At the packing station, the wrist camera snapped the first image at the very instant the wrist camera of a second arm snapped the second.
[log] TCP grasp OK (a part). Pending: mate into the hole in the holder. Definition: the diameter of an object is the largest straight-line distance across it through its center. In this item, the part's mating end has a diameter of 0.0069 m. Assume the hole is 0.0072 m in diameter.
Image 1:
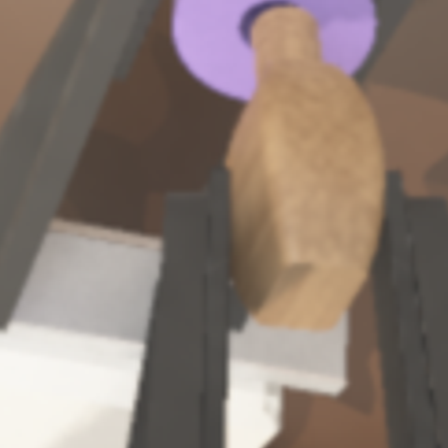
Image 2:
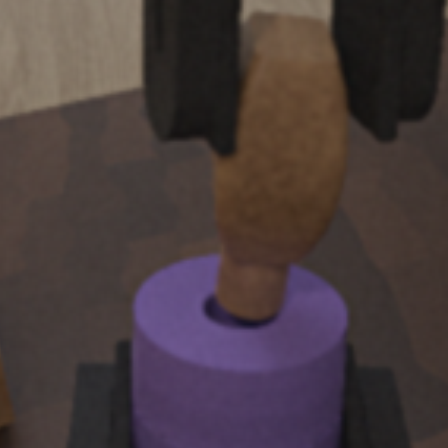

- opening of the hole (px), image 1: (274, 27)
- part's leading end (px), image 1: (285, 27)
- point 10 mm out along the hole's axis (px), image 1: (276, 102)
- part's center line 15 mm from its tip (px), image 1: (297, 159)
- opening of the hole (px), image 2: (240, 307)
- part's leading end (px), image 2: (249, 297)
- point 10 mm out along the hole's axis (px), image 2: (245, 211)
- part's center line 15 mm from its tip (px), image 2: (271, 162)
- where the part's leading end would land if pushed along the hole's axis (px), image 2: (248, 302)
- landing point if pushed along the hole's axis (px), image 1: (285, 23)

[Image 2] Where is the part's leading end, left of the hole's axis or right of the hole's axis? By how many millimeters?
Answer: 0.8 mm right

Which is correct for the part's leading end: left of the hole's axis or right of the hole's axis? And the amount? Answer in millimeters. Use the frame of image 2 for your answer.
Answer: 0.8 mm right

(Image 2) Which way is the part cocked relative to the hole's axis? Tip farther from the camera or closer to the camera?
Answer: farther

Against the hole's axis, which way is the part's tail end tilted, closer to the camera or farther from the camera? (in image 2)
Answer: closer

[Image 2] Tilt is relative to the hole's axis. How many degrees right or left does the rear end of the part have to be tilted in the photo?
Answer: 6° left.

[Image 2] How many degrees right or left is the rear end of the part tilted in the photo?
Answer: 6° right.

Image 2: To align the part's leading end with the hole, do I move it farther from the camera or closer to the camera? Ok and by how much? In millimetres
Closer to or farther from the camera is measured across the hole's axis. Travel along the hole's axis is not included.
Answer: 0.9 mm closer

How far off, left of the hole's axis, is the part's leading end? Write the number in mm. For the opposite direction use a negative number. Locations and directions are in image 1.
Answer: -1.1

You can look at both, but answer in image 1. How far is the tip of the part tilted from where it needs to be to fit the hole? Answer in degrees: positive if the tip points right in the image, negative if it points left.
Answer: -3°
